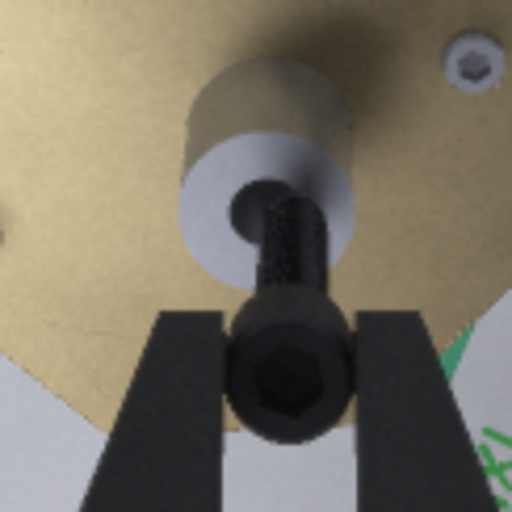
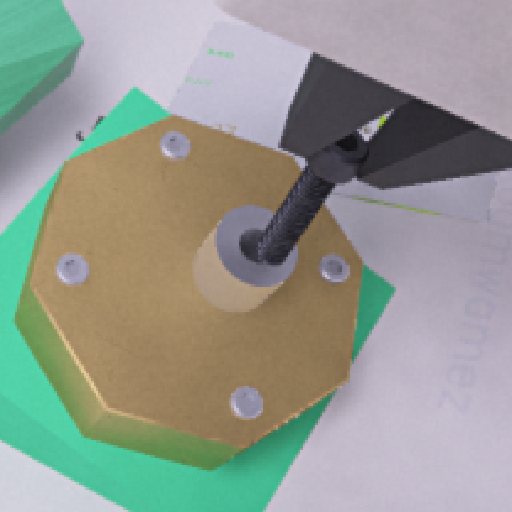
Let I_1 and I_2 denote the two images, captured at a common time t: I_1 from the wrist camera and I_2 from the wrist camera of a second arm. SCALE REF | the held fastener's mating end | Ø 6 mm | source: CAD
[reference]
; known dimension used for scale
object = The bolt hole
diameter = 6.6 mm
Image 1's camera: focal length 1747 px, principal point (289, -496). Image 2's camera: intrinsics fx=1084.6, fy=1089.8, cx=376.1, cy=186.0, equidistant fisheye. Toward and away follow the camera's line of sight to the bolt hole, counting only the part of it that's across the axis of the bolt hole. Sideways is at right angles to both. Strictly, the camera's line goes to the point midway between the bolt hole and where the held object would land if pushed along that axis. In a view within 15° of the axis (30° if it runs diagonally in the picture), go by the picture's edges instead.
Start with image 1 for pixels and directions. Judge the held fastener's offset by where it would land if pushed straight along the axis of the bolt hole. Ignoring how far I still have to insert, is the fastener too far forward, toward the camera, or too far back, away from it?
It's too far back.

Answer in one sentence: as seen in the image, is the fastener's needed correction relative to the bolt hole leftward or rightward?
Its needed correction is leftward.

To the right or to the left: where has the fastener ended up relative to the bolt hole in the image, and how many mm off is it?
To the right, 2.4 mm

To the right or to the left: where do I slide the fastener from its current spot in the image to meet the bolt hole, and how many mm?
To the left, 2.4 mm

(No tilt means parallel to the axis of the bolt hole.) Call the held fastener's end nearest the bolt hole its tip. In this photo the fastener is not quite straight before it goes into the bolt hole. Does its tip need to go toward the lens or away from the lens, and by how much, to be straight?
Toward the lens, 14°

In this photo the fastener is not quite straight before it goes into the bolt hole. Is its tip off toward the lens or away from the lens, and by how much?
Away from the lens, 14°
